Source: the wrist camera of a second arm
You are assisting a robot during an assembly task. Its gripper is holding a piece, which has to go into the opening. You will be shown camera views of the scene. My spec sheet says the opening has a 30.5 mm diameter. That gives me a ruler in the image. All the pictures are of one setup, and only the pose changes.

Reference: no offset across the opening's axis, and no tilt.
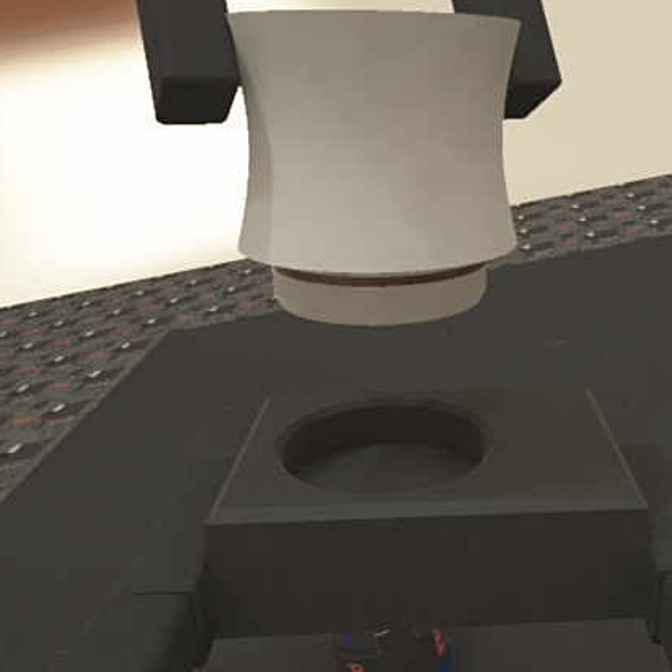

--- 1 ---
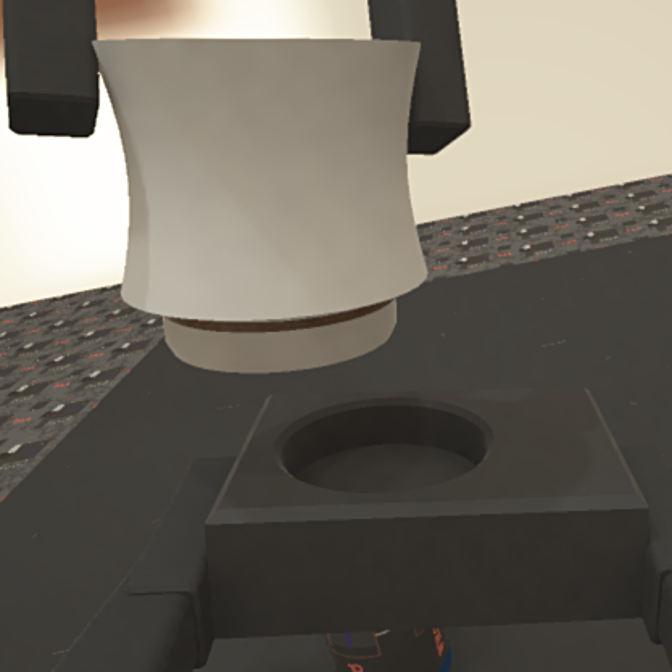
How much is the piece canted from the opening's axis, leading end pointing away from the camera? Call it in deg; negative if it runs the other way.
0
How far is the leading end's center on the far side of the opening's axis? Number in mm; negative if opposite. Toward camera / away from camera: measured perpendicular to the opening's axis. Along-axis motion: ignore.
-5.7
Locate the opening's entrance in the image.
[386, 439]

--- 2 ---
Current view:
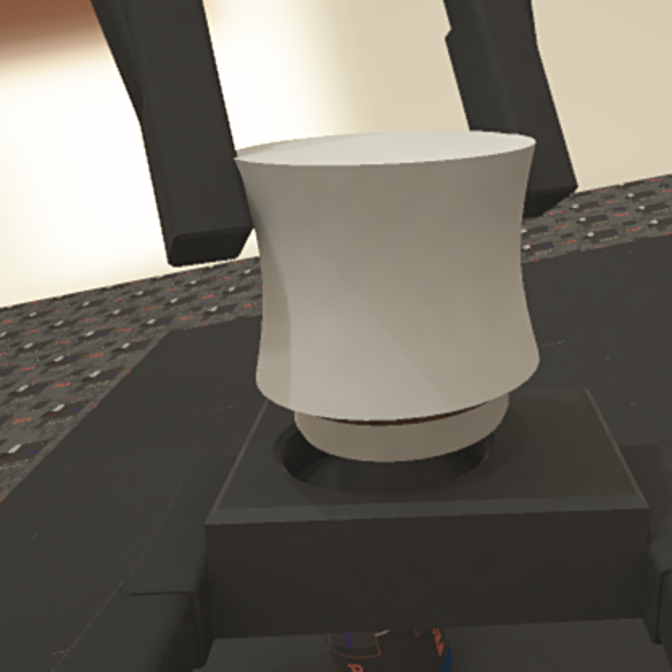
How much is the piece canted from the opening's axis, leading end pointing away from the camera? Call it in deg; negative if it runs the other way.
1
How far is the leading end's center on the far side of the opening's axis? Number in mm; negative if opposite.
-6.2
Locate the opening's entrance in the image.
[386, 439]

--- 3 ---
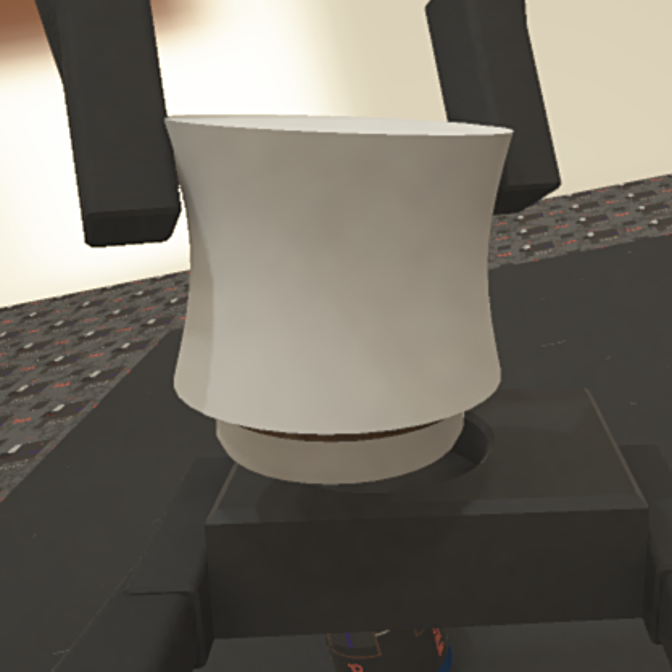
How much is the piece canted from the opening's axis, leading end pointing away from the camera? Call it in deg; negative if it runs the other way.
-1
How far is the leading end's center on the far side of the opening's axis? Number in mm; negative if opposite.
-18.3
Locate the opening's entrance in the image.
[386, 439]

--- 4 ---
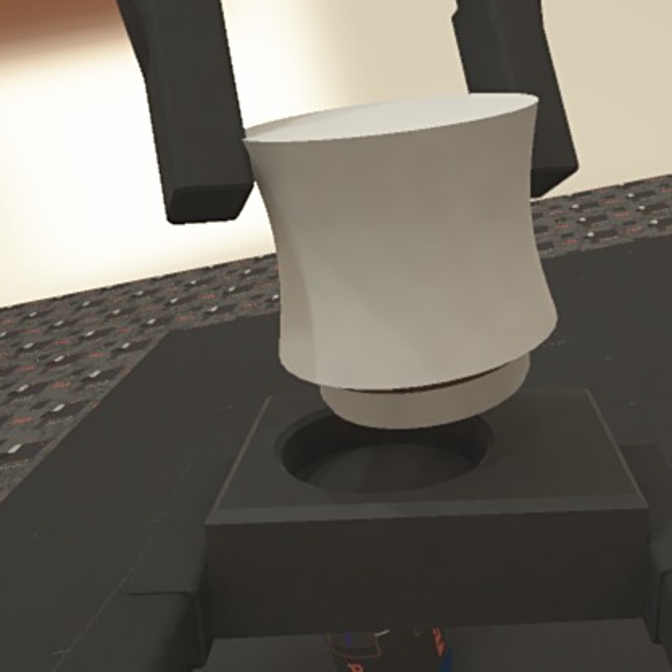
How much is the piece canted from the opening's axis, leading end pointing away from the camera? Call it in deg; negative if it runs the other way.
3
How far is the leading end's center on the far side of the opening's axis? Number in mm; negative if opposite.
-4.1
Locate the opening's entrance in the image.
[386, 439]

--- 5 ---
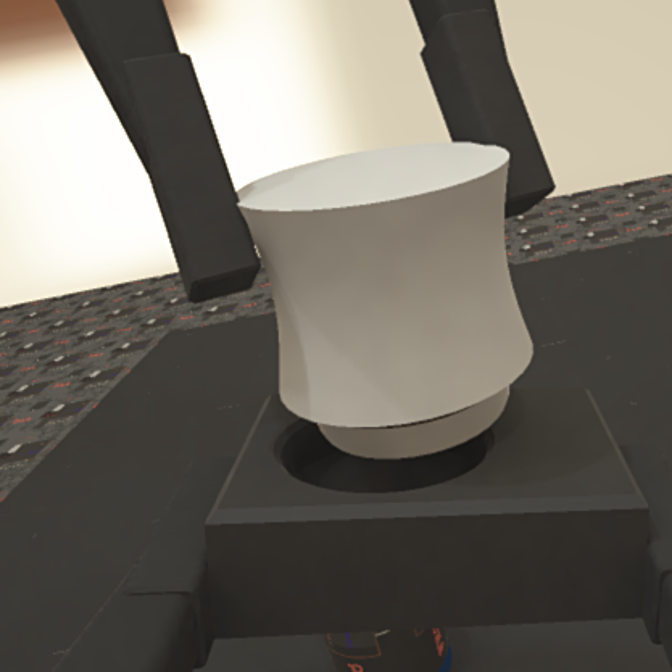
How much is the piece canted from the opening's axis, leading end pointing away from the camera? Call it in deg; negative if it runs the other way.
4
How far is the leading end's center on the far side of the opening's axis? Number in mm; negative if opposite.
4.7
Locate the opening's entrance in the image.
[386, 439]
